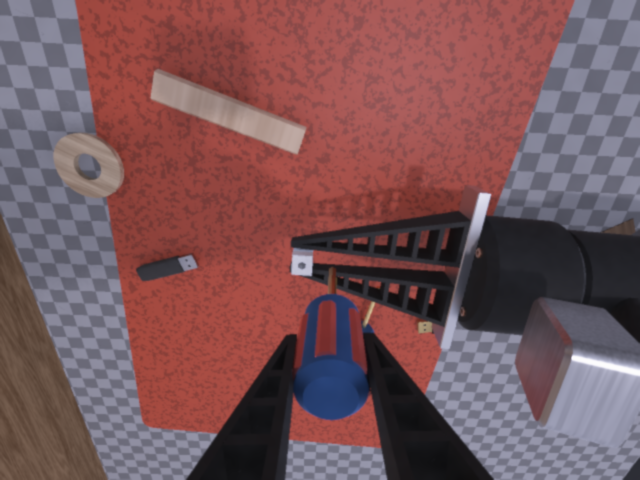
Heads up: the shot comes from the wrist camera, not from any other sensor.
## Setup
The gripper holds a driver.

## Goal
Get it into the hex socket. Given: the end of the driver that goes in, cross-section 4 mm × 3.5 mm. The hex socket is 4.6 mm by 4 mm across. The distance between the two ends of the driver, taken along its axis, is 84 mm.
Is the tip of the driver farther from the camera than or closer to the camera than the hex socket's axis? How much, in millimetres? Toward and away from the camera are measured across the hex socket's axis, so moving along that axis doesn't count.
farther, 0.4 mm
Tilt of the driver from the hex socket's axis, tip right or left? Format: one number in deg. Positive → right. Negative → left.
2
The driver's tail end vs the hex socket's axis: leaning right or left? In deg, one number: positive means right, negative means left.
-2
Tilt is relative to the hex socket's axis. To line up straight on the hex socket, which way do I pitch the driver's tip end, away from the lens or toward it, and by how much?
Toward the lens, 2°
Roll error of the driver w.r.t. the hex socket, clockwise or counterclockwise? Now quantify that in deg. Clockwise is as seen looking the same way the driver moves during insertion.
Hard to tell from this view: somewhere between 1° counterclockwise and 35° counterclockwise. A closer look or another angle would help.
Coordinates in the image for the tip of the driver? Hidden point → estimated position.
[332, 270]
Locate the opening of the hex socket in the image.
[301, 265]
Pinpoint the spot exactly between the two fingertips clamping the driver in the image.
[330, 341]
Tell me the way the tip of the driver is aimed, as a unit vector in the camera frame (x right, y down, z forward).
[0.04, -0.33, 0.94]
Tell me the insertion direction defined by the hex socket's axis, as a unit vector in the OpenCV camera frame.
[0.00, -0.36, 0.93]
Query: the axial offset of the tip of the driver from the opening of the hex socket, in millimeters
3.3 mm
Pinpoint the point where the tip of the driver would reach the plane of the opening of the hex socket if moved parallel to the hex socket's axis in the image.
[332, 267]
